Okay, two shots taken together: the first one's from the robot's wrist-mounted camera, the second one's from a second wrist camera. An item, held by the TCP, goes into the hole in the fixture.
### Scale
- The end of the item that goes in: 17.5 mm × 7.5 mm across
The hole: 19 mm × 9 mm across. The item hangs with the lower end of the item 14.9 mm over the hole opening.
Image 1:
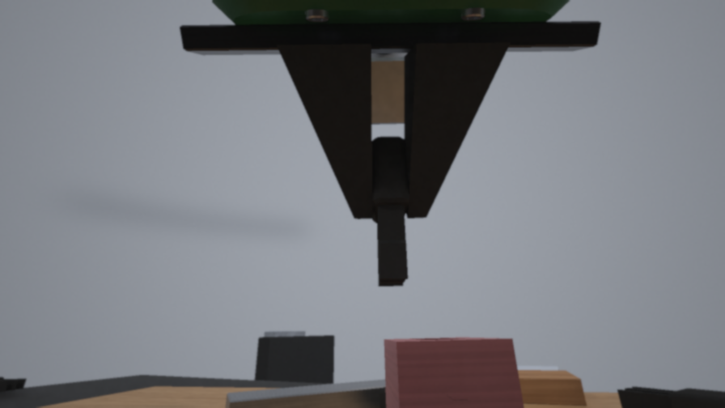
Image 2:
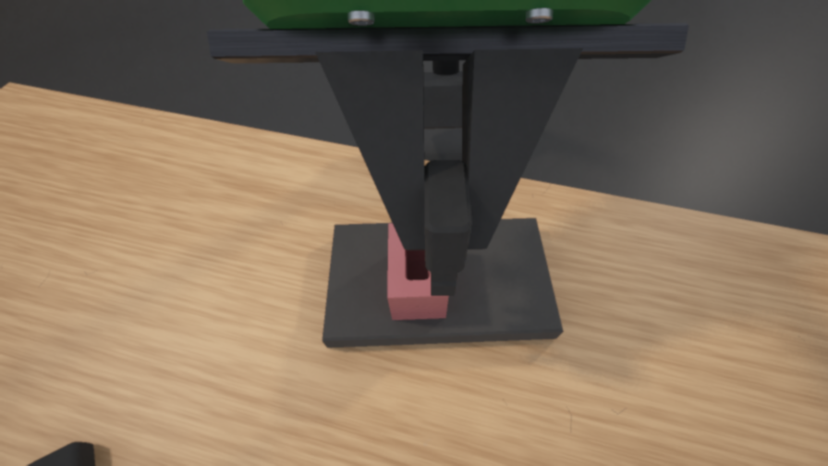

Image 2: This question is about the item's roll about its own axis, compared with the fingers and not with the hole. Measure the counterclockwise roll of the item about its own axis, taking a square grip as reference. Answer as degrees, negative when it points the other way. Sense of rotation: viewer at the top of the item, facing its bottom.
0
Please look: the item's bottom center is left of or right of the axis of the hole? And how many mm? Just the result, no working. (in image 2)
right, 9 mm
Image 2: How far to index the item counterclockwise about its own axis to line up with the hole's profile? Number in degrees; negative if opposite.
2
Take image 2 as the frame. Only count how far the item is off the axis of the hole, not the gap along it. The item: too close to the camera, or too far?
Too close
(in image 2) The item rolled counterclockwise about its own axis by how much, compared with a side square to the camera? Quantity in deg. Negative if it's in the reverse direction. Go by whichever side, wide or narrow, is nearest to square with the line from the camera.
5
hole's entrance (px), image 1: (436, 338)
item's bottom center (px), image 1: (392, 282)
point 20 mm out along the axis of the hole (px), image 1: (428, 253)
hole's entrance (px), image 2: (416, 257)
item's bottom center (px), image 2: (441, 273)
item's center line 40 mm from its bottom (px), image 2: (446, 197)
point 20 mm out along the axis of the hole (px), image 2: (415, 228)
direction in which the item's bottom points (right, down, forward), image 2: [0.01, 0.54, 0.84]
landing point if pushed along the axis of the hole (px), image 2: (440, 291)
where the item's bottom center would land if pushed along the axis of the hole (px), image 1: (394, 339)
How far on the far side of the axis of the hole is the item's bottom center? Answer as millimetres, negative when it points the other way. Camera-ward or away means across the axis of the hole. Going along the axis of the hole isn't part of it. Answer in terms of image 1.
13
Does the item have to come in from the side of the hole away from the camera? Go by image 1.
Yes
